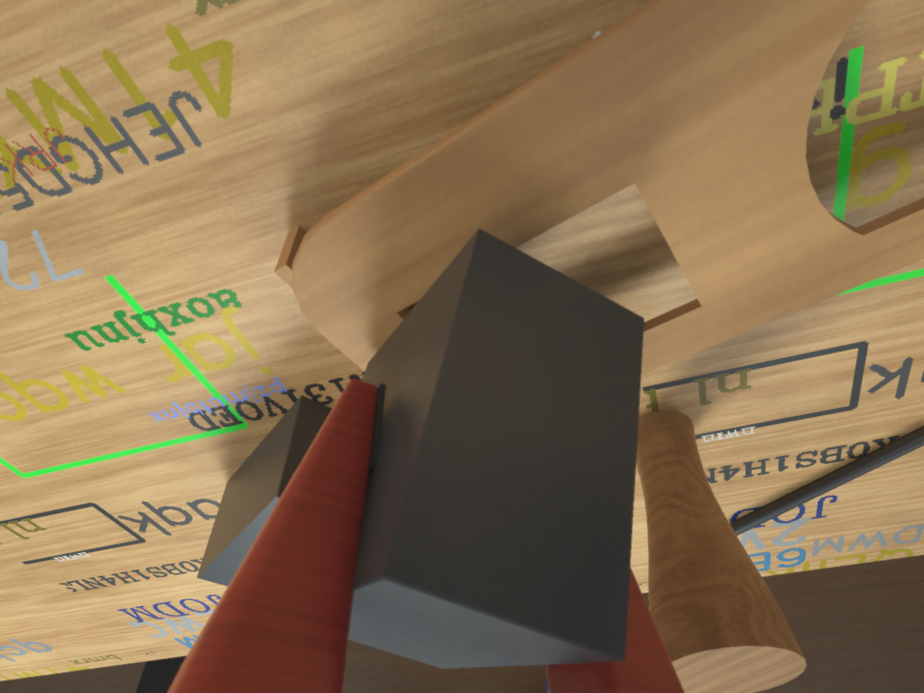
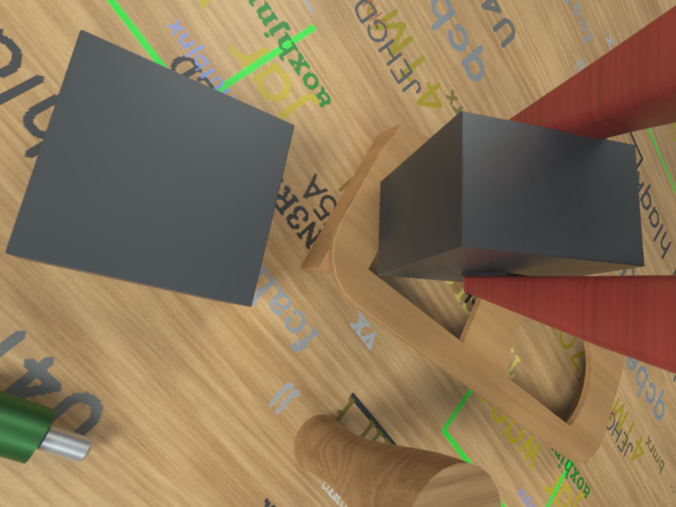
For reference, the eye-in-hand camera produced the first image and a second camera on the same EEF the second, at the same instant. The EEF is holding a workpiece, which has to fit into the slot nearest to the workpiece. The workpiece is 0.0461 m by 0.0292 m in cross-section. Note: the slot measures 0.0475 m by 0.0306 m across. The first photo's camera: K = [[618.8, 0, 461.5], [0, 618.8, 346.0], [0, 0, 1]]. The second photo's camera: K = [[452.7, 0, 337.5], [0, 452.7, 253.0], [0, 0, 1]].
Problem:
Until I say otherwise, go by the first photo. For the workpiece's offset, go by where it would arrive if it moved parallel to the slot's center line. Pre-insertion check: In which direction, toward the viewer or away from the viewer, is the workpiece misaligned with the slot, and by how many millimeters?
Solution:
Toward the viewer, 2 mm
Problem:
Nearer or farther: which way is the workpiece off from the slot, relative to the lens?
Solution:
Nearer
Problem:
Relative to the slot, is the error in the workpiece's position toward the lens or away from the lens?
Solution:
Toward the lens
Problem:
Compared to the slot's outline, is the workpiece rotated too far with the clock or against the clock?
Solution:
against
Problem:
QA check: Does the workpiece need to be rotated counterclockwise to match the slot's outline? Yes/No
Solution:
No
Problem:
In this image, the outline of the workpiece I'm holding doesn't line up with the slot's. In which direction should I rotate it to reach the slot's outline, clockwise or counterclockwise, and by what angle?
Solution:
Clockwise, 27°.
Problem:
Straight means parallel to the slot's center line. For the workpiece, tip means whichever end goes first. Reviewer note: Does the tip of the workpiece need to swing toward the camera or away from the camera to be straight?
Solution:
The tip needs to swing 9° away from the camera.
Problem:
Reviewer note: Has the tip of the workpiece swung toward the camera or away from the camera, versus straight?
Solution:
The tip has swung 9° toward the camera.
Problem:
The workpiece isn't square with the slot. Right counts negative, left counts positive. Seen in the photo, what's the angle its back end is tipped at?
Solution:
13°
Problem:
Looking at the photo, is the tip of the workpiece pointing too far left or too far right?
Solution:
It's pointing too far right.
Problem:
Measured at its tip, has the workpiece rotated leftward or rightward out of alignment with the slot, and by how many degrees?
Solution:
Rightward, 13°
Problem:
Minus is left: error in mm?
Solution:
-11 mm
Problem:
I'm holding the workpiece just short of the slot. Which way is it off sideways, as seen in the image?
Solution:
Left.
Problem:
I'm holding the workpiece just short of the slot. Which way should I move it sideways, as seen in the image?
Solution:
Right.
